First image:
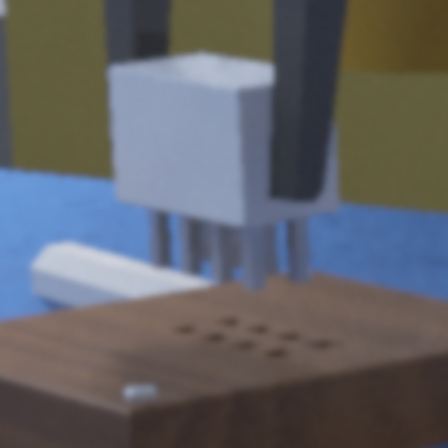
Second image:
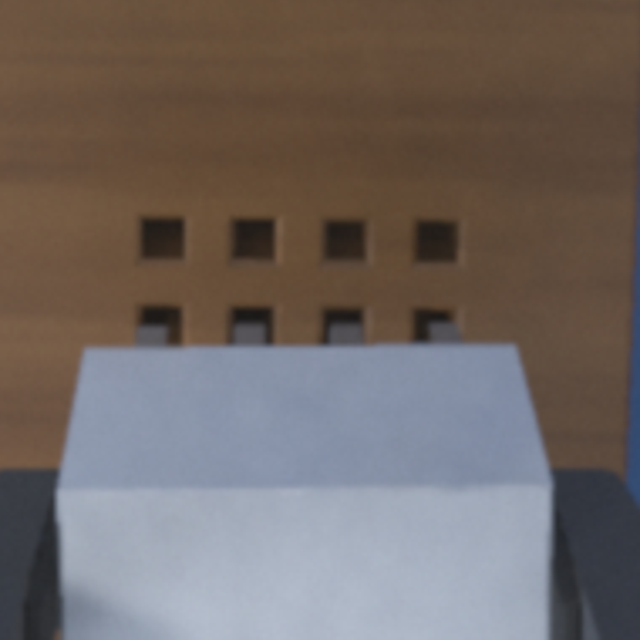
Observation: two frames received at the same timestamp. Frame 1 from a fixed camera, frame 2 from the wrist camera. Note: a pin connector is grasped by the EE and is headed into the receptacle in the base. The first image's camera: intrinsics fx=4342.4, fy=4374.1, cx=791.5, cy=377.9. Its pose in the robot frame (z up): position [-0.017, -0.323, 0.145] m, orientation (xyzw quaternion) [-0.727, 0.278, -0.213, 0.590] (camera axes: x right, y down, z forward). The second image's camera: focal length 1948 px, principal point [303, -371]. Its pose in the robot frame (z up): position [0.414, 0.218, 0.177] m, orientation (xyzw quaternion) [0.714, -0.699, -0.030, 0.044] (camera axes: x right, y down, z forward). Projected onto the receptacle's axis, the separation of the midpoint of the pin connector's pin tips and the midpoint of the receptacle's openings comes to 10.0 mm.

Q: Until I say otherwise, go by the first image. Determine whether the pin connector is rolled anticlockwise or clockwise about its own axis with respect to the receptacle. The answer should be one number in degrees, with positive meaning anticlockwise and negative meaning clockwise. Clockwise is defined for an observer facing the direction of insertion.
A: 1.3
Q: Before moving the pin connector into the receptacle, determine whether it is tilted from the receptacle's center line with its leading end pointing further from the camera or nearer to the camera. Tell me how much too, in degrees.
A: 0.2° further
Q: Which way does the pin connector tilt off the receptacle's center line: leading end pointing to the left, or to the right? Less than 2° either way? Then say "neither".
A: neither
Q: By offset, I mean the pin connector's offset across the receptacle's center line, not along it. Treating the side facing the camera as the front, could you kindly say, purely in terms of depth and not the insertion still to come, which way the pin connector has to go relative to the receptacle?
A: Toward the back
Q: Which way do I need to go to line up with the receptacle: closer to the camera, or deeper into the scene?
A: Deeper into the scene.
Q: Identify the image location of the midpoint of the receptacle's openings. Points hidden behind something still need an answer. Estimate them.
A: [255, 336]
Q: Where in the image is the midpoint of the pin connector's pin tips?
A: [230, 274]
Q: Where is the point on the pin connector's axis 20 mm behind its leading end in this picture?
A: [223, 140]
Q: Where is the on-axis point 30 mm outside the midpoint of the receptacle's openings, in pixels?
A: [246, 137]
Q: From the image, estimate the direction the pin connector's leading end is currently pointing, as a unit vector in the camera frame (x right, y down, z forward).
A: [0.02, 0.98, 0.22]
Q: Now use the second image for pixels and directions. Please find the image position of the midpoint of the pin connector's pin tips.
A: [298, 385]
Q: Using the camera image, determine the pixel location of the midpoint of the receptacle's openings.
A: [299, 286]
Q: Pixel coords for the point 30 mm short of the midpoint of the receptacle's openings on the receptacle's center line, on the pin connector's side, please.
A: [306, 469]
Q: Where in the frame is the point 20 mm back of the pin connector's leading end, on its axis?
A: [302, 522]
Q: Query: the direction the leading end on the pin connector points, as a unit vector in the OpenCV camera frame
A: [-0.02, -0.11, 0.99]
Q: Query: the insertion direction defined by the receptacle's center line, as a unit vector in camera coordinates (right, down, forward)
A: [-0.02, -0.10, 0.99]
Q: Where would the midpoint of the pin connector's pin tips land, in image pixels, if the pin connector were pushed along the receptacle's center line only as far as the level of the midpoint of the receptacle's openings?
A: [296, 329]
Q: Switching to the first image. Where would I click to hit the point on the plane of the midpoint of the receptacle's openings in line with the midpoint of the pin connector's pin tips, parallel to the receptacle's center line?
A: [233, 340]
